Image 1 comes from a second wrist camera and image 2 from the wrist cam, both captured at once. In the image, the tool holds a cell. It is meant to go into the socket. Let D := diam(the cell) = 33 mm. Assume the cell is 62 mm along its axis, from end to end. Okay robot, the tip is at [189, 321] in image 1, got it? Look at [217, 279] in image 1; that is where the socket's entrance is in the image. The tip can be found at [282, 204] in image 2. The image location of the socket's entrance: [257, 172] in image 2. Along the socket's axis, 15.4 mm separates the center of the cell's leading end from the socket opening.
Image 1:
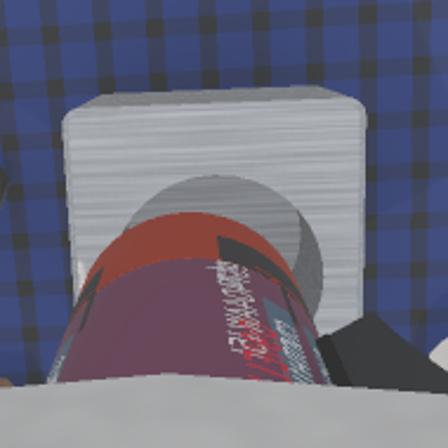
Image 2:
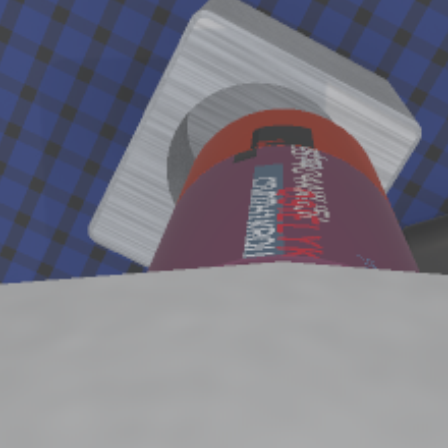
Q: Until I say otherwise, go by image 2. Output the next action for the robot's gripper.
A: Shift the cell 5 mm left. Then push it straight in.
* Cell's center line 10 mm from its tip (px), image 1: [190, 346]
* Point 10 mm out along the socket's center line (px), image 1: [218, 297]
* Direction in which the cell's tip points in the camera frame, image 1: [0.02, -0.27, 0.96]
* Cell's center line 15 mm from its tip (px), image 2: [282, 237]
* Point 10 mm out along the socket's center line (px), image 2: [255, 190]
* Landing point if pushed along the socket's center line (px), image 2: [282, 174]
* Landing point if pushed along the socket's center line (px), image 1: [190, 291]

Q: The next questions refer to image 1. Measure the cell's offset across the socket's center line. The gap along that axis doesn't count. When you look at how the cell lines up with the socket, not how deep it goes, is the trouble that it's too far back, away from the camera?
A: Yes
